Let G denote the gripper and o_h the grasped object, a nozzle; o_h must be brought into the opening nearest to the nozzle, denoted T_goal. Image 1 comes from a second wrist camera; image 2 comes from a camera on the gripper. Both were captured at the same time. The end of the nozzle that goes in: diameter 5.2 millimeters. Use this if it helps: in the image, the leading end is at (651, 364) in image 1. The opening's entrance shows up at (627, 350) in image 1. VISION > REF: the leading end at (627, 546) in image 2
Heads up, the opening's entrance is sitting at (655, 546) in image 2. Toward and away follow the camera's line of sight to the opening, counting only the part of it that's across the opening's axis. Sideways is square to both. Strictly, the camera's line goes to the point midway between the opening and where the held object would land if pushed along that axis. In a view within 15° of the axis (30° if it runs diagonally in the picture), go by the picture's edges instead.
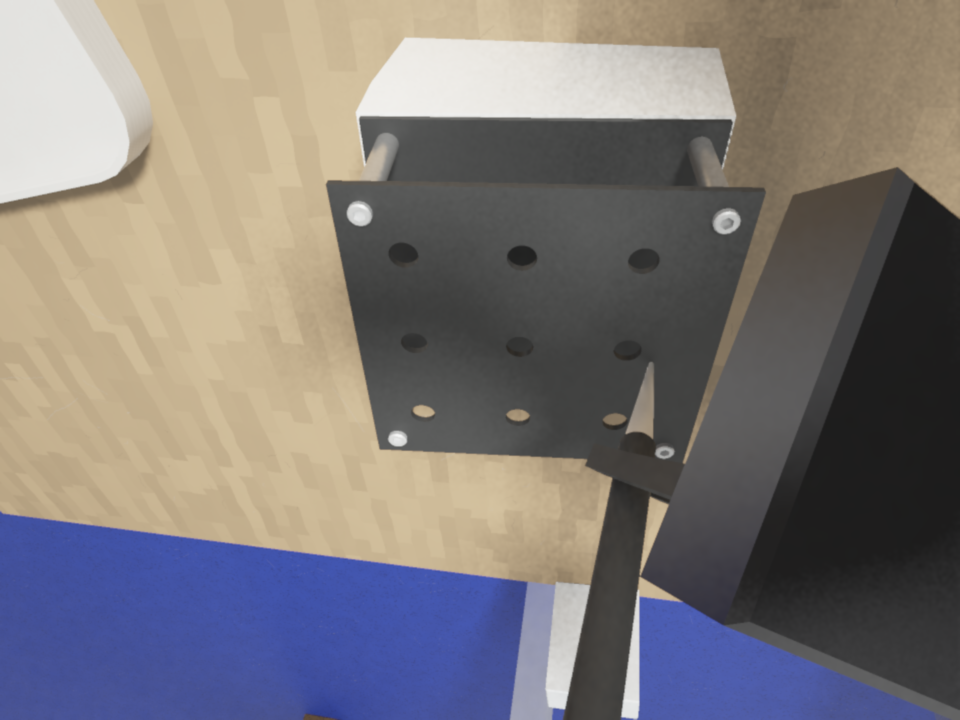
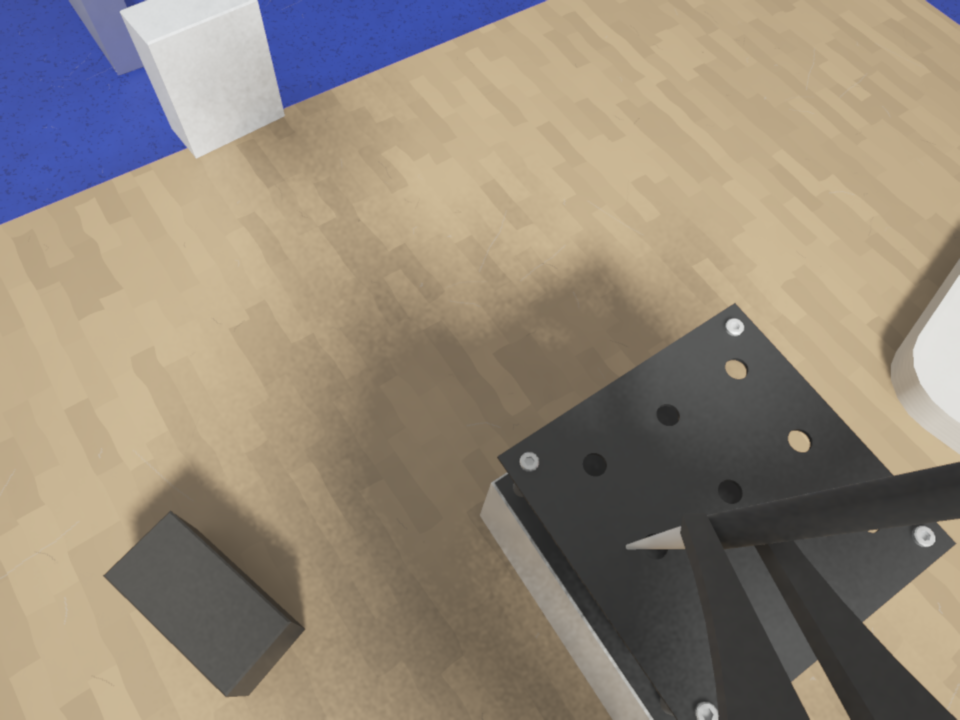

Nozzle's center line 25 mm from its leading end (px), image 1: (639, 433)
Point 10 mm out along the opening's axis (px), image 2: (666, 539)
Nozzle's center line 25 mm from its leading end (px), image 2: (691, 536)
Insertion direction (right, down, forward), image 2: [0.00, 0.40, 0.92]
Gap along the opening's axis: 0 mm
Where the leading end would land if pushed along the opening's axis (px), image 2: (627, 547)
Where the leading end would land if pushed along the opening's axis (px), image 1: (651, 363)
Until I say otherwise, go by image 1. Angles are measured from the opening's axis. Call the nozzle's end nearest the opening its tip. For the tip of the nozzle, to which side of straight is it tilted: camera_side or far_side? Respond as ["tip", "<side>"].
["tip", "far_side"]
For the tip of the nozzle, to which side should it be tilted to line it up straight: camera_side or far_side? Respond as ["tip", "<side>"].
["tip", "camera_side"]
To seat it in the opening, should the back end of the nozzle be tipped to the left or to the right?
right
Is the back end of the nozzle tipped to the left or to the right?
left
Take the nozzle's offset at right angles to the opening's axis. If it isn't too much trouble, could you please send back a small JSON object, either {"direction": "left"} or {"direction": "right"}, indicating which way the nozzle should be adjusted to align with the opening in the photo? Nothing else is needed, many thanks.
{"direction": "left"}
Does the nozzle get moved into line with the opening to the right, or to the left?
left
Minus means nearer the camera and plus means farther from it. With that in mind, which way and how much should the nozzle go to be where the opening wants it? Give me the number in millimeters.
-5 mm
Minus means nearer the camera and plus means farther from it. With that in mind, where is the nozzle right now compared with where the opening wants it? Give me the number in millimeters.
+5 mm
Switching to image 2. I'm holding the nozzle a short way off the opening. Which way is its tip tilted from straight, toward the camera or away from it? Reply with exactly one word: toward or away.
toward
